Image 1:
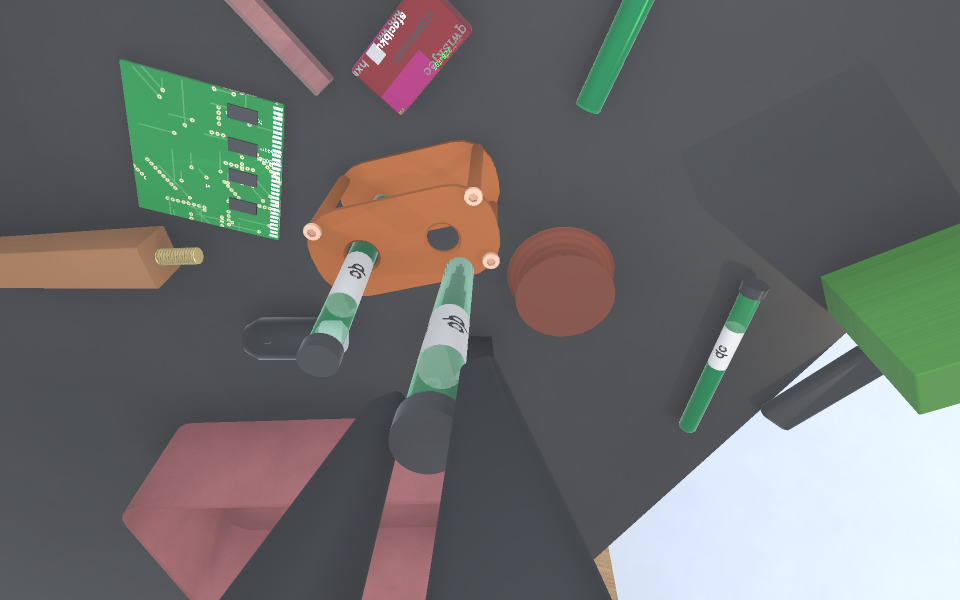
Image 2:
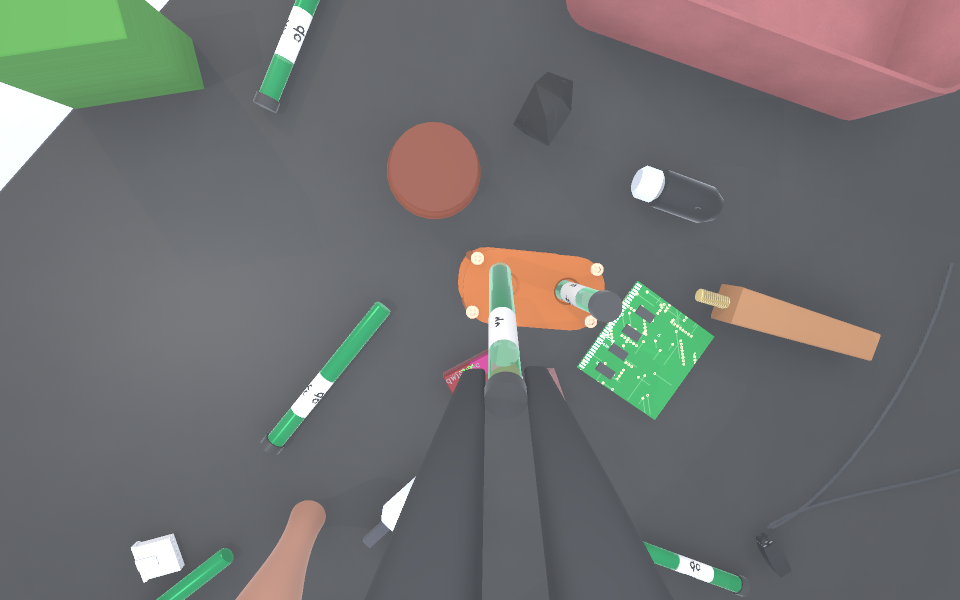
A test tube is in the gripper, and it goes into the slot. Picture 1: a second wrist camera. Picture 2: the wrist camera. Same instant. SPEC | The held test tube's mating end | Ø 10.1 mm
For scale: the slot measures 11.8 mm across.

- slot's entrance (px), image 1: [442, 239]
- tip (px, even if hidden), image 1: [459, 270]
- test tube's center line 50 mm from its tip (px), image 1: [450, 320]
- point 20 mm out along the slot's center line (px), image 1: [437, 268]
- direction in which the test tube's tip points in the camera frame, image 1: [0.00, -0.32, 0.95]
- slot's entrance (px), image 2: [505, 285]
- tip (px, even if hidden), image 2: [500, 271]
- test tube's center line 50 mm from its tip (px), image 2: [502, 317]
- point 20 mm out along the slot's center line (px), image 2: [512, 290]
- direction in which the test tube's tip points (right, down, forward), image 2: [0.01, -0.39, 0.92]
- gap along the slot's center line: 11.8 mm
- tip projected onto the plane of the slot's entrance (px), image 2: [496, 270]
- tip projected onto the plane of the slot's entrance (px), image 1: [461, 253]
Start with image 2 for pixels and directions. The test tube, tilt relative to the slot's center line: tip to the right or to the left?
right
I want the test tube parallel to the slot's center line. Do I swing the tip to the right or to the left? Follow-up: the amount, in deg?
left, 6°
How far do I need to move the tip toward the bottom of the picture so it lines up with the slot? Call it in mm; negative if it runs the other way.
7.7
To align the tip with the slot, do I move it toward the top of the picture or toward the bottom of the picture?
down
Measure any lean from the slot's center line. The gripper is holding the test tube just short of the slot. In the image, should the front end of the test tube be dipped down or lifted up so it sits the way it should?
down
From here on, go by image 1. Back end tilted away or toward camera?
toward
